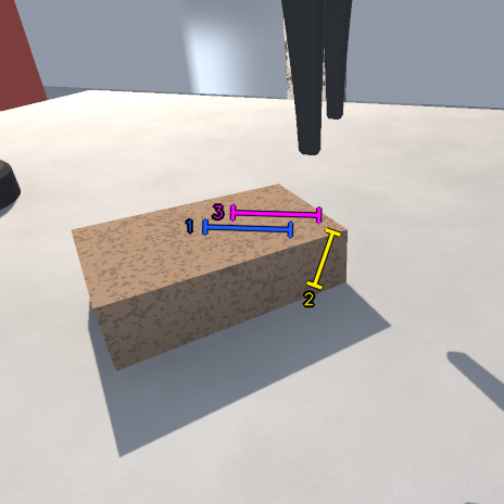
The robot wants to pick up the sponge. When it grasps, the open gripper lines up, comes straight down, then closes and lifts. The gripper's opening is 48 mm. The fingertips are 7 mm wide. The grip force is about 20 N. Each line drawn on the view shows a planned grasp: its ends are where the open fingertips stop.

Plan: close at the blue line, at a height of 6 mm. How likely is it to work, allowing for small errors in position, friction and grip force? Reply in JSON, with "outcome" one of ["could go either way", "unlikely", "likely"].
{"outcome": "unlikely"}
